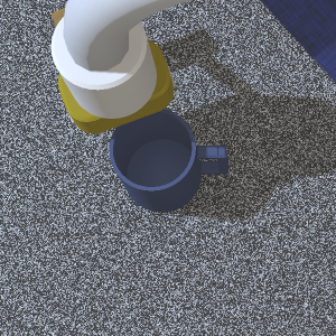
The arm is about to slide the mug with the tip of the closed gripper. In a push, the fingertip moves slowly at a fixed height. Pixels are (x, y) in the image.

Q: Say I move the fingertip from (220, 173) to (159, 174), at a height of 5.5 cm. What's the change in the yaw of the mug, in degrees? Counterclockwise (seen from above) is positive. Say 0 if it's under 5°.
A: -27
